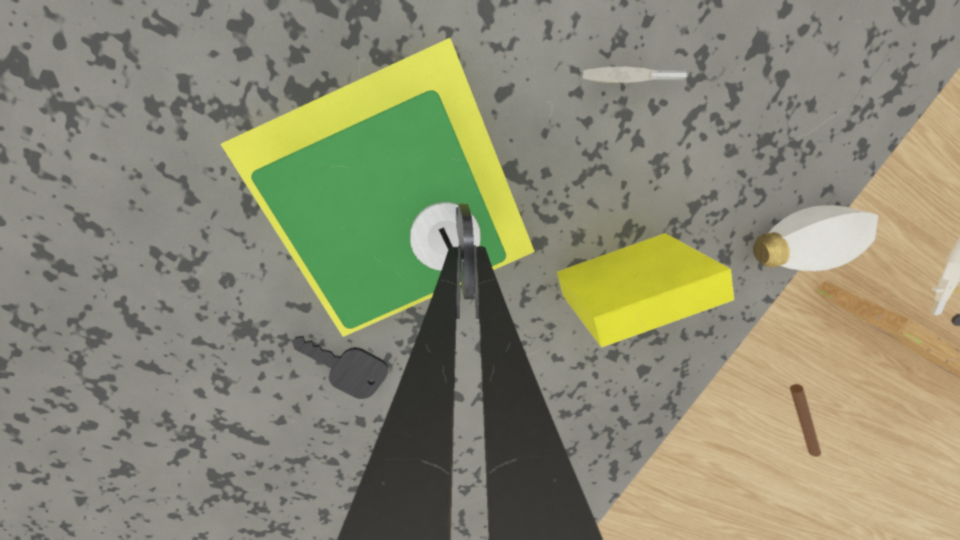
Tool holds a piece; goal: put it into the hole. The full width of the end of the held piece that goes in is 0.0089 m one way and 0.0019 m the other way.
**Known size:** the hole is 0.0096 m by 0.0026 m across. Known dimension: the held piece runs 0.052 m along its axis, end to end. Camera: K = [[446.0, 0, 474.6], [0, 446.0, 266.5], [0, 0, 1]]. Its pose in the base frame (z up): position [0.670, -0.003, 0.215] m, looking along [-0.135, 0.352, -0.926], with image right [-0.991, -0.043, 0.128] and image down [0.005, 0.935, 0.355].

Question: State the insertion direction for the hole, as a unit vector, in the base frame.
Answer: [0.00, 0.00, -1.00]
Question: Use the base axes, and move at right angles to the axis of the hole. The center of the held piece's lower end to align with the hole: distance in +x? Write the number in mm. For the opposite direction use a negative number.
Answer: 4.4
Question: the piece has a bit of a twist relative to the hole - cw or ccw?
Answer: cw
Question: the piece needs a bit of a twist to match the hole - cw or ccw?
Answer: ccw
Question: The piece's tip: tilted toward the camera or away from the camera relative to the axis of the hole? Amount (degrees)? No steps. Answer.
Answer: toward, 2 degrees
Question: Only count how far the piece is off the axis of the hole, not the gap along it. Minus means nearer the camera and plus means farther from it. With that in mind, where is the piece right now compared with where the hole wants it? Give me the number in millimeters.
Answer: -8.8 mm
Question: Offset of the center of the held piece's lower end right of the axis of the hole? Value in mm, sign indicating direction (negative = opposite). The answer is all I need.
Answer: 7.3
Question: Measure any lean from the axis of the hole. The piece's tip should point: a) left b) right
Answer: a
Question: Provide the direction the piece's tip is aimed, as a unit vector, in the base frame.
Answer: [-0.03, -0.05, -1.00]
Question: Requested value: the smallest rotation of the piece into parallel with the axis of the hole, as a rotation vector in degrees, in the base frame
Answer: [3, -2, 0]
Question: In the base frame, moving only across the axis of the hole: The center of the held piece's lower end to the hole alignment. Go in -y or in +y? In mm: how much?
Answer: +y, 10.5 mm
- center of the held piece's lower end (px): [457, 215]
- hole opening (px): [445, 238]
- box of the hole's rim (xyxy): [438, 226, 453, 249]
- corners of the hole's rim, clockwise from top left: [438, 229], [443, 226], [453, 247], [447, 249]
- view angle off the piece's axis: 17 degrees
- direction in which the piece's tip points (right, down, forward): [-0.10, -0.40, 0.91]
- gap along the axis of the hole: 2.9 mm
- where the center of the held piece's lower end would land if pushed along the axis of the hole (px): [457, 213]
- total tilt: 3 degrees
